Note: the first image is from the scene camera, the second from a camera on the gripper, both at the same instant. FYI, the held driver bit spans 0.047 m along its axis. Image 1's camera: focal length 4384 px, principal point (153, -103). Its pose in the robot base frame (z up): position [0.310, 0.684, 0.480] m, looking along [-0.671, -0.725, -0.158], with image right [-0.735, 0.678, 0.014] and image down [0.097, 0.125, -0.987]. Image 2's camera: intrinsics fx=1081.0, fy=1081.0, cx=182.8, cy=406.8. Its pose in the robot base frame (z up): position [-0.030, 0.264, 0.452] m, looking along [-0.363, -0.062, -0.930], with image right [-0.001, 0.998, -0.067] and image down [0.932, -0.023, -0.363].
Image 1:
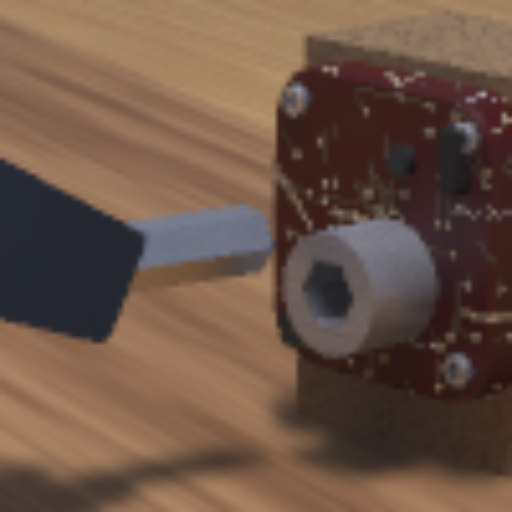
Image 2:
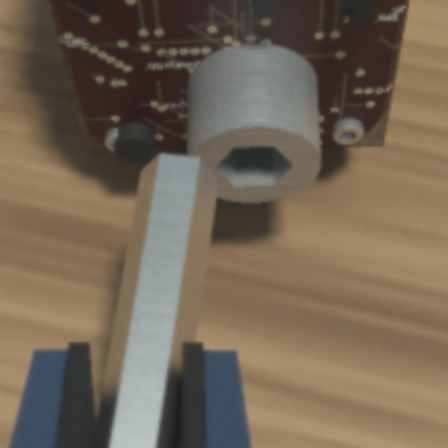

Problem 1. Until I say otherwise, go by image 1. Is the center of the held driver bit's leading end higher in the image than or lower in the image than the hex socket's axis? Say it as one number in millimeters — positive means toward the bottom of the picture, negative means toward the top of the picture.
-9.7
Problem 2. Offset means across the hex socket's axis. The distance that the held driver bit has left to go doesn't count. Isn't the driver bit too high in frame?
Yes
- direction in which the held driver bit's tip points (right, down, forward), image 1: [0.82, -0.08, 0.57]
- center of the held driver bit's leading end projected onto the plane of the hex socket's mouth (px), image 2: (180, 137)
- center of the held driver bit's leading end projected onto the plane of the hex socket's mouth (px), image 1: (282, 232)
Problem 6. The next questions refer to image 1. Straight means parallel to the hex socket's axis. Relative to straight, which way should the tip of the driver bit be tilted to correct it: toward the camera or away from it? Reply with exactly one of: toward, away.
away
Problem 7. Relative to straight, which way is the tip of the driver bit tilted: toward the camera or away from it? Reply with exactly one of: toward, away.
toward
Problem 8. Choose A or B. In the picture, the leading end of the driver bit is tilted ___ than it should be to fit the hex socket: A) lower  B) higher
A
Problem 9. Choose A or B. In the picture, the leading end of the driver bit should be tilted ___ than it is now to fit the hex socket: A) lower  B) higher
B
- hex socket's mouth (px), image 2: (254, 166)
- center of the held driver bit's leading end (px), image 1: (256, 238)
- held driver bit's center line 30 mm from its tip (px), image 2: (145, 392)
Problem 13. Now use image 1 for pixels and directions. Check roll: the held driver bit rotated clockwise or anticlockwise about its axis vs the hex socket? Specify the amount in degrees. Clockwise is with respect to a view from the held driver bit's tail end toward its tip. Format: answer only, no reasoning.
clockwise, 4 deg
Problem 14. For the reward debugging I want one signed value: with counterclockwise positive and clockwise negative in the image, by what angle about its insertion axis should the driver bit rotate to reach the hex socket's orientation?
4°
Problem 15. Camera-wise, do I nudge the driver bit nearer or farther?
nearer
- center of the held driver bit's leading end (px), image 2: (180, 171)
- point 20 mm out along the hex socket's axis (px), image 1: (223, 317)
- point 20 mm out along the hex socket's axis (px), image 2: (257, 302)
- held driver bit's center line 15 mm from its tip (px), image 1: (168, 251)
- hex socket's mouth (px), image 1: (327, 294)
